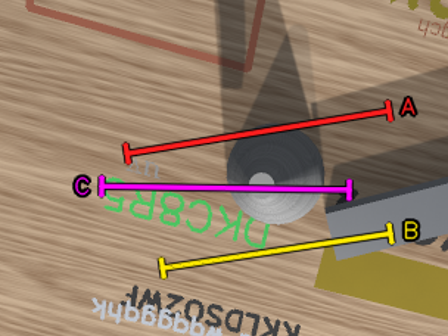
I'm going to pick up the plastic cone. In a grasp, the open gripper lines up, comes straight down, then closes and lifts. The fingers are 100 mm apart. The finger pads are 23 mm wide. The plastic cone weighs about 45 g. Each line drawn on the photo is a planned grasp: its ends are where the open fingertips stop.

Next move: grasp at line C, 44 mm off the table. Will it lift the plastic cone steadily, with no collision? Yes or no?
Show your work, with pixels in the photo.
Open fingertips: (101, 186) and (349, 189)
Way in: clear.
The fingers overlap it by 24 mm from their tips.
Width at the pads: 22 mm
Once gripped, the pads press on it about 15° from head-on.
Weight: about 45 g
Center of mass: (272, 177), 1 mm horizontally from the middle of where it's gripped
The pads can hold that.
Answer: Yes
